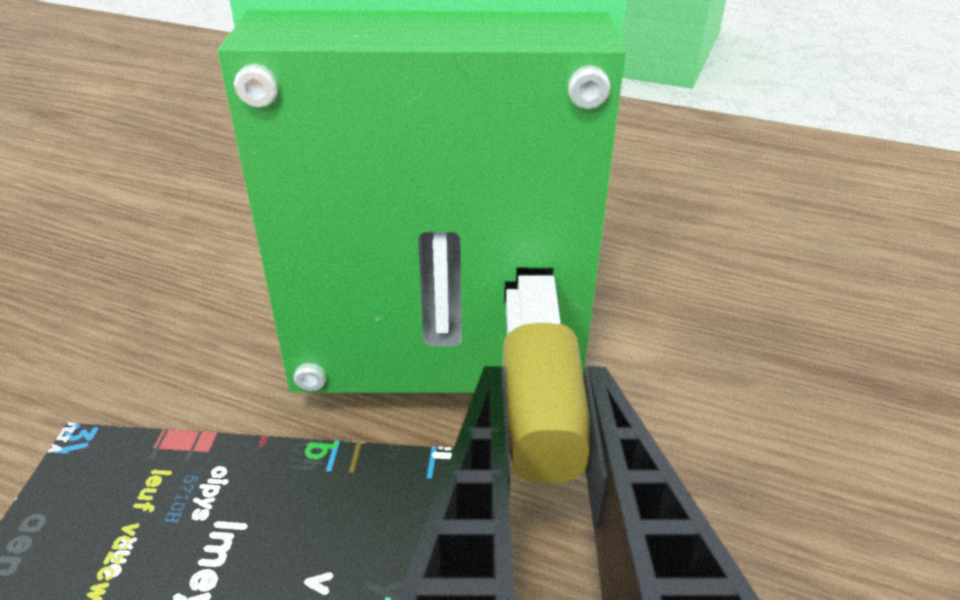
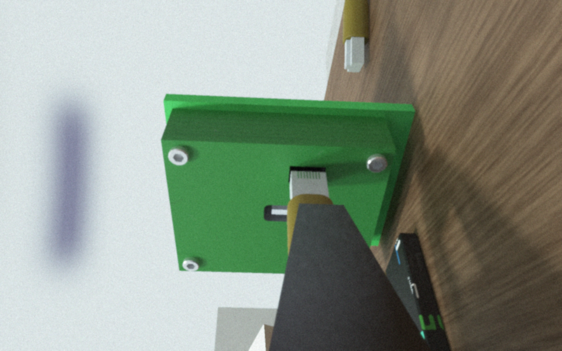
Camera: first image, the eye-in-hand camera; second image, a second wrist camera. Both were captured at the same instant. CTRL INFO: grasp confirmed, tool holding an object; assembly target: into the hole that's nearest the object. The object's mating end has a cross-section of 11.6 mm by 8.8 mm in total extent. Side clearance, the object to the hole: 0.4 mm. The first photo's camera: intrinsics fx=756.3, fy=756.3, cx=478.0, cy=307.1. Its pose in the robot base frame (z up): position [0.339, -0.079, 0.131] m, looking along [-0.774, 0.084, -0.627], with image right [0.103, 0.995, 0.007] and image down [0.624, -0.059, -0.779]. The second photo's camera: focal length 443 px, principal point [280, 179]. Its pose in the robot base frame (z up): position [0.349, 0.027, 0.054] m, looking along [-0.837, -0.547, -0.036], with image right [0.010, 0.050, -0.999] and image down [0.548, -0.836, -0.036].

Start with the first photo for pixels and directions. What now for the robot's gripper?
It's lined up and straight, so slide it straight in.
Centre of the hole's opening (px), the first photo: [533, 292]
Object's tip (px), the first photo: [534, 299]
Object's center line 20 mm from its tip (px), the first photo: [541, 369]
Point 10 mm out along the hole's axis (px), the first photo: [536, 324]
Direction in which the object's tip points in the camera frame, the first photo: [0.00, -0.63, 0.78]
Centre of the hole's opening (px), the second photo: [306, 175]
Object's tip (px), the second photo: [307, 178]
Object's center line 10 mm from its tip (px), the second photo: [309, 198]
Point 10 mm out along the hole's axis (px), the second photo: [308, 194]
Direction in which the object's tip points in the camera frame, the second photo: [-0.01, -0.63, 0.78]
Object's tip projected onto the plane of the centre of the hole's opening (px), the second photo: [307, 174]
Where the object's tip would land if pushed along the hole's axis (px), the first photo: [533, 292]
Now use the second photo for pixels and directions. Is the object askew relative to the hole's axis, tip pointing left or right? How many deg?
0°
